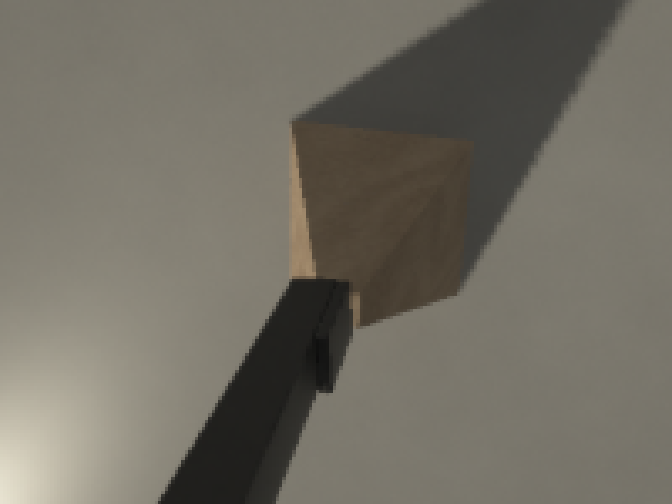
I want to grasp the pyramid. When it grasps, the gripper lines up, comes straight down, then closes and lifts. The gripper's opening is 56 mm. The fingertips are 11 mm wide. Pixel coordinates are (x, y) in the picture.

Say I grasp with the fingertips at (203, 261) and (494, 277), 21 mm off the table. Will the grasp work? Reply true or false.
true
